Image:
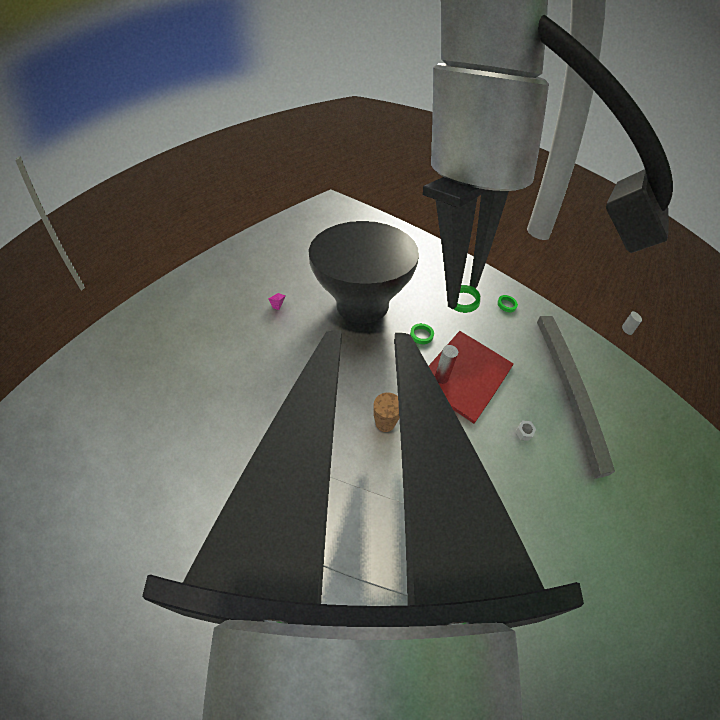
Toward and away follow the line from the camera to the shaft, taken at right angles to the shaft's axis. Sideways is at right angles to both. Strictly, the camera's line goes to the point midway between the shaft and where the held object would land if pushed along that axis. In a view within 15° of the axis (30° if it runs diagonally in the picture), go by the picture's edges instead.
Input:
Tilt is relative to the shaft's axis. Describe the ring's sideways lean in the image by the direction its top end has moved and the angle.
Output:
Left, 9°
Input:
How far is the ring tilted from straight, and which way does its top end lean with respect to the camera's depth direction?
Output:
5 degrees, top end toward the camera
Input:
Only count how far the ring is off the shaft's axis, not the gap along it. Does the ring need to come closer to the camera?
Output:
Yes.
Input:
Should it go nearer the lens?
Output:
Yes
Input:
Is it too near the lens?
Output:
No
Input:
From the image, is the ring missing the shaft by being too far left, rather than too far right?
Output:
Yes
